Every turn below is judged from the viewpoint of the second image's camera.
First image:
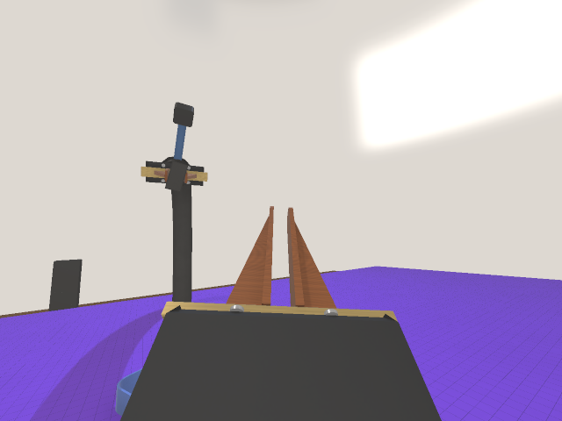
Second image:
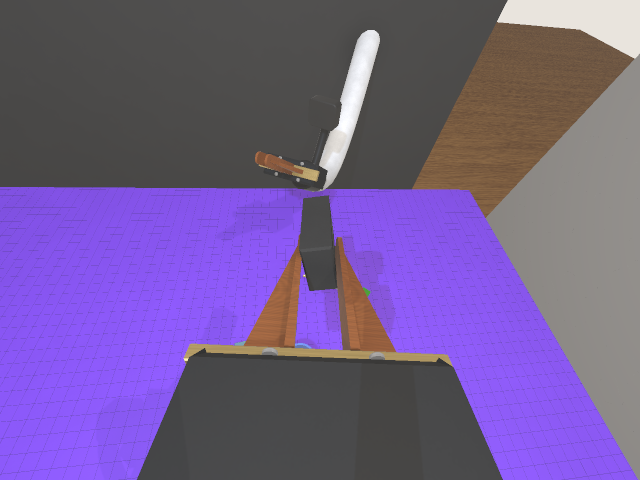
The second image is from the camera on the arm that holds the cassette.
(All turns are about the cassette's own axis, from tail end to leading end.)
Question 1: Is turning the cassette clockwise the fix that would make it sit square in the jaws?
Yes
